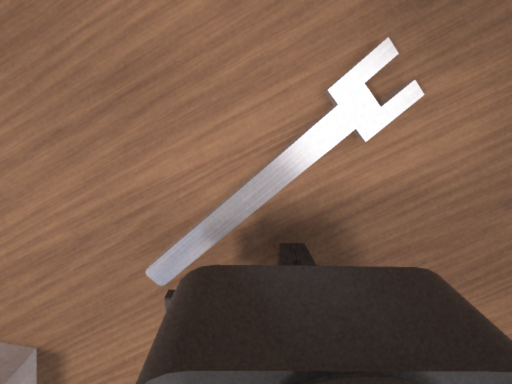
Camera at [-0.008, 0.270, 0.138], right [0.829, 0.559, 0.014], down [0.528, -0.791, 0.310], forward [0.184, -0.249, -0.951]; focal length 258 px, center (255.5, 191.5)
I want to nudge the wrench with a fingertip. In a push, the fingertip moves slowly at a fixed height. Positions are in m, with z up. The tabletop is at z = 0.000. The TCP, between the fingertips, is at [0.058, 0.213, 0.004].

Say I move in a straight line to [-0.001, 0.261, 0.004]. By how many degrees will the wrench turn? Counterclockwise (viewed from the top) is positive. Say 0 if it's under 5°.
-28

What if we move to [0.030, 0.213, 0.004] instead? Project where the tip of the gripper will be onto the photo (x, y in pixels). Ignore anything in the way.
[251, 232]

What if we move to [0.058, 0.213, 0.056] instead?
[309, 325]

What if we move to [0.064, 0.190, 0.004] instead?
[276, 287]

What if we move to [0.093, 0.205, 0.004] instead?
[328, 291]
